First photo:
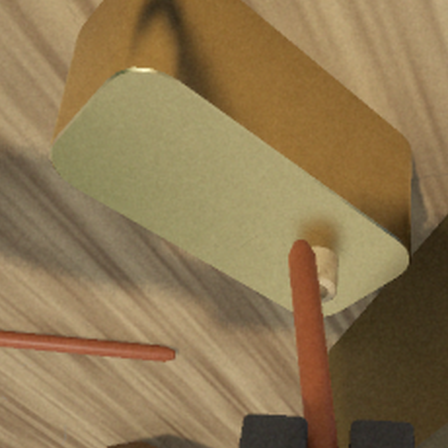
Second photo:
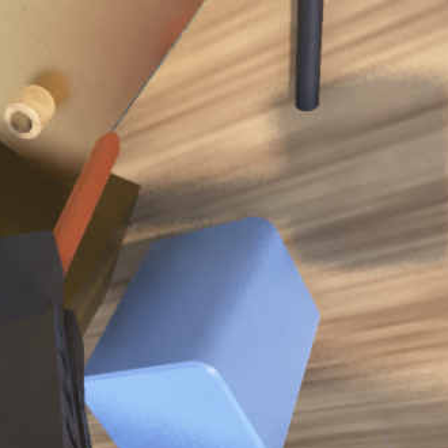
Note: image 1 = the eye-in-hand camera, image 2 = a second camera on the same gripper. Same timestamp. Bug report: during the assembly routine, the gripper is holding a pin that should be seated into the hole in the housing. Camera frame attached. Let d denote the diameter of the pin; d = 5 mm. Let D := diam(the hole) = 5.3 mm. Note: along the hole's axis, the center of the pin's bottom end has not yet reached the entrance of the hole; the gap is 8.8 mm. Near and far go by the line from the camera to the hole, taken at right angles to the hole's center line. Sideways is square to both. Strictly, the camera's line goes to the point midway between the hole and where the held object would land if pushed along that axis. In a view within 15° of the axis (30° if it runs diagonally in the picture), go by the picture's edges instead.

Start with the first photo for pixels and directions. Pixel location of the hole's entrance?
(316, 291)
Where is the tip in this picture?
(300, 244)
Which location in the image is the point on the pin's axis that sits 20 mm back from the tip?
(310, 336)
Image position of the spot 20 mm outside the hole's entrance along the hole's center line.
(310, 373)
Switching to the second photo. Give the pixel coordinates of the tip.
(112, 136)
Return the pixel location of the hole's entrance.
(21, 122)
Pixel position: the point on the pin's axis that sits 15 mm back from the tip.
(87, 189)
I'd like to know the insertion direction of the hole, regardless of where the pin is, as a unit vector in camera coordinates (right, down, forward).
[0.37, -0.67, 0.65]
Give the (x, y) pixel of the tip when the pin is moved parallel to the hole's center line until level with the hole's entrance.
(127, 113)
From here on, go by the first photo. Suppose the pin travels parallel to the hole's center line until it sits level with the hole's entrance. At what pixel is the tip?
(303, 206)
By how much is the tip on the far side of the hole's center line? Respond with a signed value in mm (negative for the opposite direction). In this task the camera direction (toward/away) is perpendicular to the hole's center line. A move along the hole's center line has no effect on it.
-24.8
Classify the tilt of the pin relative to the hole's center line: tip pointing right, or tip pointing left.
left
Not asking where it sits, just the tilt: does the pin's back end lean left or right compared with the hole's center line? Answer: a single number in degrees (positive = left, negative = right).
-8
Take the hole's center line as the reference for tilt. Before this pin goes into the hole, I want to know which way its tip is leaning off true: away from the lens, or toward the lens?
Away from the lens
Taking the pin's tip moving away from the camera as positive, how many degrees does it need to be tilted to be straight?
-2°
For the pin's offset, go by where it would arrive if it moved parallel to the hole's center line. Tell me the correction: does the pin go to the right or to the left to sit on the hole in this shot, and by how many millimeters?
To the right, 3.5 millimeters
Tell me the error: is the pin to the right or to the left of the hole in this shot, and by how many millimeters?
To the left, 3.5 millimeters
